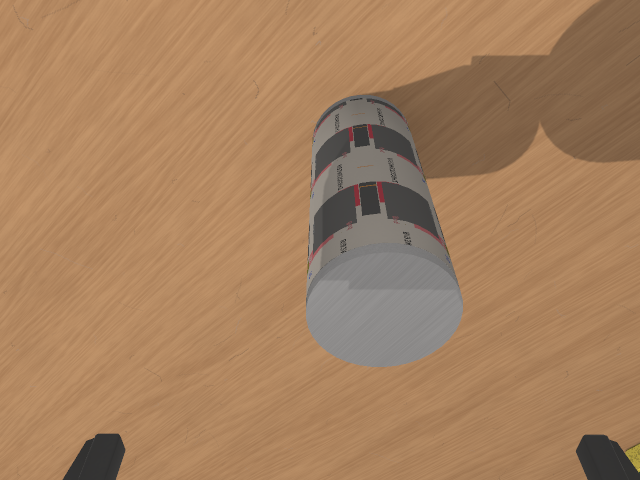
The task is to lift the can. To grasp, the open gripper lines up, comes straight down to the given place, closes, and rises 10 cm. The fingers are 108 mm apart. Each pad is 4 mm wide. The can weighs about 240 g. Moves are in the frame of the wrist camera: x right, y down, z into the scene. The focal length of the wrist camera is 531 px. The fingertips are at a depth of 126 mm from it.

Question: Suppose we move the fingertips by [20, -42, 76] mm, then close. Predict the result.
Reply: It's held firmly, and lifts cleanly.

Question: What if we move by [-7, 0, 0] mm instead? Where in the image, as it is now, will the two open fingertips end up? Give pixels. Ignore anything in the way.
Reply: [94, 441] and [548, 442]

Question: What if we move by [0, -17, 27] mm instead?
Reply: [158, 347] and [533, 348]

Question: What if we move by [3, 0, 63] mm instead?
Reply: [195, 374] and [499, 375]

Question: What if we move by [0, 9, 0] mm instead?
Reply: [123, 477] and [578, 479]

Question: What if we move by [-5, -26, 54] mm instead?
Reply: [168, 303] and [487, 303]
